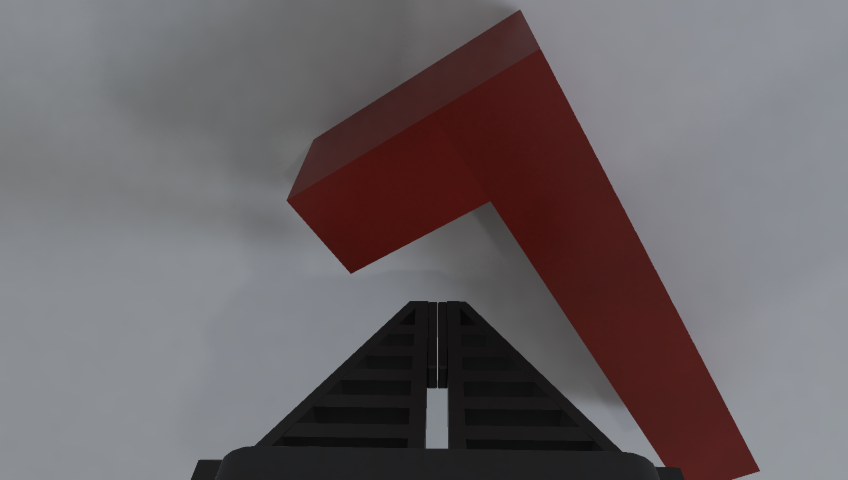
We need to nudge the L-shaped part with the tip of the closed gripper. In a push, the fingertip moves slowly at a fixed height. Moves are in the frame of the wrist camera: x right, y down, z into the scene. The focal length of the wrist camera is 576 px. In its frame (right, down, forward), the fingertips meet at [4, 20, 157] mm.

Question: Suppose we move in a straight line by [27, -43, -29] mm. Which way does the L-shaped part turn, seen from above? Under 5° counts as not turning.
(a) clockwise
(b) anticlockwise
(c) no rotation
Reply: a

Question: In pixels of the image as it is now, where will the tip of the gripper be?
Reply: [563, 136]

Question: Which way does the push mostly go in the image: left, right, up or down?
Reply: up

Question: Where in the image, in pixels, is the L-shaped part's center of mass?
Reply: [574, 267]

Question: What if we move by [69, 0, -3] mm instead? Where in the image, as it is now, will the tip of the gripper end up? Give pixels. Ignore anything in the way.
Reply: [696, 313]

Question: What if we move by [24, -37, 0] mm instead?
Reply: [525, 174]
